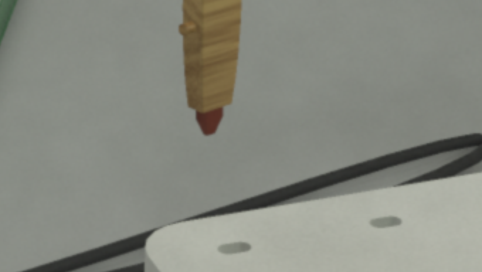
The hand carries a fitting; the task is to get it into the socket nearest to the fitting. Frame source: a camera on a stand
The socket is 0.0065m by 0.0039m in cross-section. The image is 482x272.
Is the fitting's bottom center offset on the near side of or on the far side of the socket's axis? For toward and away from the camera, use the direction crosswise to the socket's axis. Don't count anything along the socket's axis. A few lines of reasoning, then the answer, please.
Bottom at (209, 133), socket at (234, 248)
Gap along the axis ≈ 20.4 mm
Pushed straight in, it lands at (206, 231)
Its miss has a component of 15.5 px to the far side
Scale that way ≈ 2.58 px/mm
Offset = 15.5 / 2.58 = 6.0 mm
Answer: Far side
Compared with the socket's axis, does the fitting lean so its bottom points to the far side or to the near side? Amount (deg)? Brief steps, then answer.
Bottom at (209, 133)
20 mm back along its center line: (211, 31)
If it were straight, that would be at (211, 33)
The difference has a component of 2.1 px to the far side
At about 2.11 px/mm, that's 2.1 / 2.11 = 1.0 mm
Its top leans asin(1.0 / 20) = 3° that way, so its bottom points to the near side
Answer: 3° to the near side
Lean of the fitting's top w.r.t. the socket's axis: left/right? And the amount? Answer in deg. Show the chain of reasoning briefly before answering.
Bottom at (209, 133)
20 mm back along its center line: (211, 31)
If it were straight, that would be at (211, 33)
The difference has a component of 0.4 px left
At about 5.57 px/mm, that's 0.4 / 5.57 = 0.1 mm
Its top leans asin(0.1 / 20) = 0° that way
Answer: 0°
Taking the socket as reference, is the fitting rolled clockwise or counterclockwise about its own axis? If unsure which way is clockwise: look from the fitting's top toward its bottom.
Counterclockwise
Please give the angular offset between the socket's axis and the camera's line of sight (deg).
61
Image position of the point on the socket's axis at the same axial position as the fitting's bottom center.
(237, 148)
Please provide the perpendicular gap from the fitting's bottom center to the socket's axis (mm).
8.0
